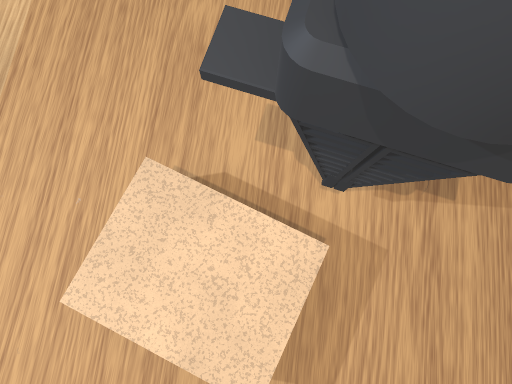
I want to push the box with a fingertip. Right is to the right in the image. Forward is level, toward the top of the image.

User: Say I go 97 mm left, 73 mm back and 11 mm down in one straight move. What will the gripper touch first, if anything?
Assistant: The box
